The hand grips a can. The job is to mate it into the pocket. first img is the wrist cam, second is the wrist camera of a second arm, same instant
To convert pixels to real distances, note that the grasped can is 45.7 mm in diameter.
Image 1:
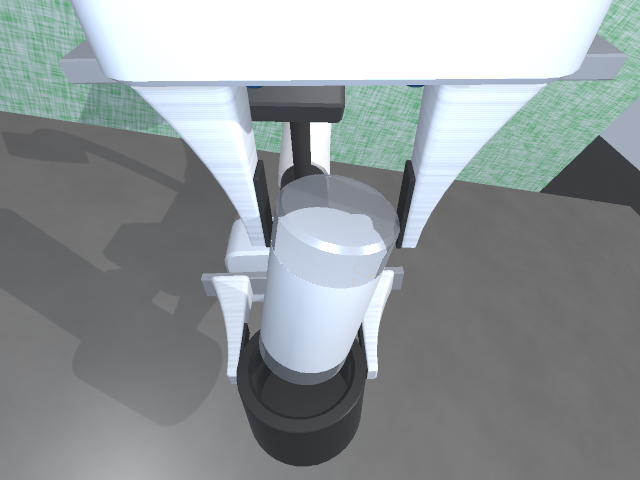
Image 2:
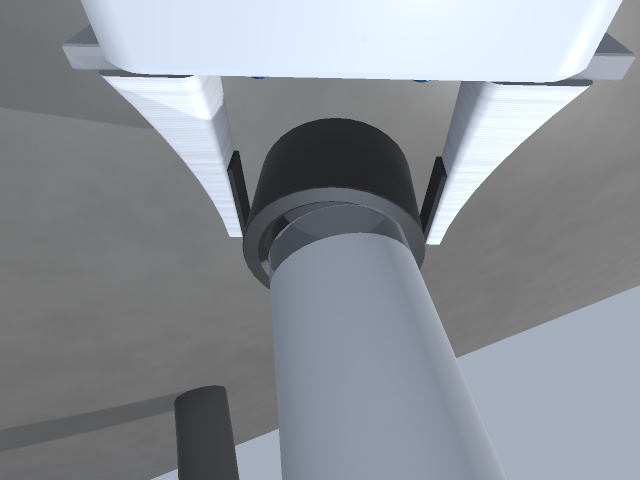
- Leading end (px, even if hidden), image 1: (303, 344)
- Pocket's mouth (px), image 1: (301, 364)
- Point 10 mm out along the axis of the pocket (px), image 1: (300, 353)
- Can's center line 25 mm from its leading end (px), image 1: (311, 315)
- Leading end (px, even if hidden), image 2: (336, 251)
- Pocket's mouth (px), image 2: (332, 258)
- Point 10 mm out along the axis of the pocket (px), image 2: (332, 280)
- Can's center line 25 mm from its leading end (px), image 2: (351, 316)
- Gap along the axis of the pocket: 4.5 mm
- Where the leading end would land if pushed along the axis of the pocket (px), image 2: (336, 242)
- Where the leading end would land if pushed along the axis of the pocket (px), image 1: (303, 349)
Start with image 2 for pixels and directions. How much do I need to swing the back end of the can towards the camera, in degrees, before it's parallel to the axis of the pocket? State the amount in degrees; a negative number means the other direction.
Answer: 1
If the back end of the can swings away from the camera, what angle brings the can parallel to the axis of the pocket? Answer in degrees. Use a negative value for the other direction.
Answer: -1
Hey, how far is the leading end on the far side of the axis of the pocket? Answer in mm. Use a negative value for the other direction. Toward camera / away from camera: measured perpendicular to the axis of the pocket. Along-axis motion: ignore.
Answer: -8.9
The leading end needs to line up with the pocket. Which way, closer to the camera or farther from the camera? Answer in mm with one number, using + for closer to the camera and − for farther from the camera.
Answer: -8.9
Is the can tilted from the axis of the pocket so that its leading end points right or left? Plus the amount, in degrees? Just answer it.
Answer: 11 degrees left
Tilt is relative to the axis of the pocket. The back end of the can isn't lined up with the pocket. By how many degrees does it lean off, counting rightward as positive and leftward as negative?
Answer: +11°
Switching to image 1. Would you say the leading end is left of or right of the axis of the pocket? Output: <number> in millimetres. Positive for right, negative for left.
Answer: 1.8
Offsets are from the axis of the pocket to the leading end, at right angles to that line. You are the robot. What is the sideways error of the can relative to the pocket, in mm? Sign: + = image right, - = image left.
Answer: +1.8 mm
